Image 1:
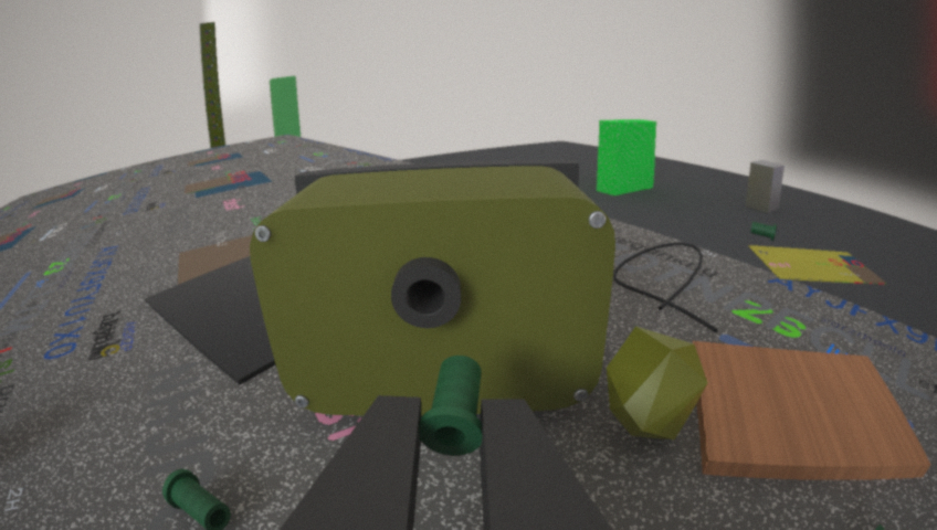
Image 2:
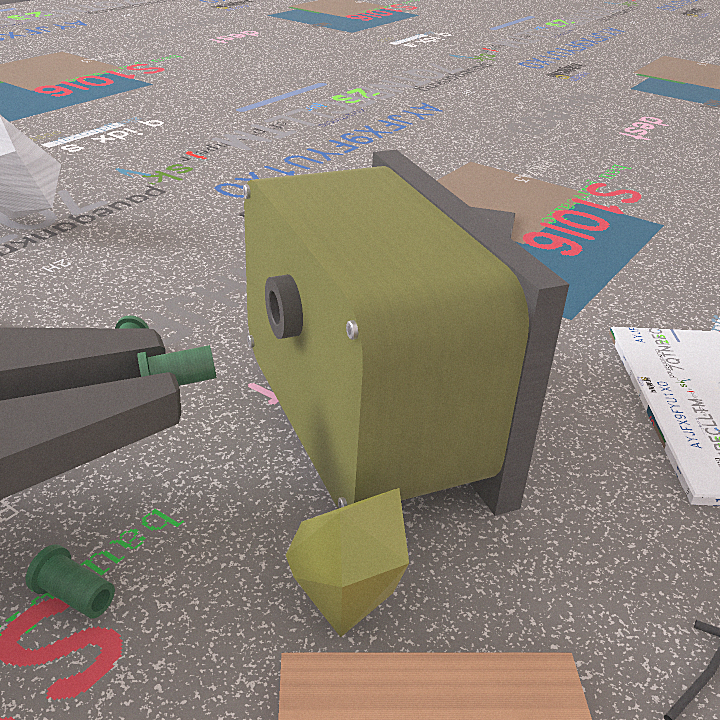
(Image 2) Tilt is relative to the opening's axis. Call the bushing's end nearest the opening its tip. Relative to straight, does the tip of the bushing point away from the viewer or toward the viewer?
toward

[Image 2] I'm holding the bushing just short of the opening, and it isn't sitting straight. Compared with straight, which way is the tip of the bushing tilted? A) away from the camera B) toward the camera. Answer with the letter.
B

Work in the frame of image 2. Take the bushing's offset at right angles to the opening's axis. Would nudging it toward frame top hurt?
No

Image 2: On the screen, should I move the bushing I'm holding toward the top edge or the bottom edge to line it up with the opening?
top

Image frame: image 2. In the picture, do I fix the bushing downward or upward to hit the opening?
Fix it upward in the picture.

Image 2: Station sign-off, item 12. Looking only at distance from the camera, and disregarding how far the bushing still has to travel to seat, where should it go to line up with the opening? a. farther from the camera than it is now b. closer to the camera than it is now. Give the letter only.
a

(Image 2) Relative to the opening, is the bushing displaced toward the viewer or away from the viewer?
Toward the viewer

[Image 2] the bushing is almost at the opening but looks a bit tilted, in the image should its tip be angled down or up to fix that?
its tip should be angled down.
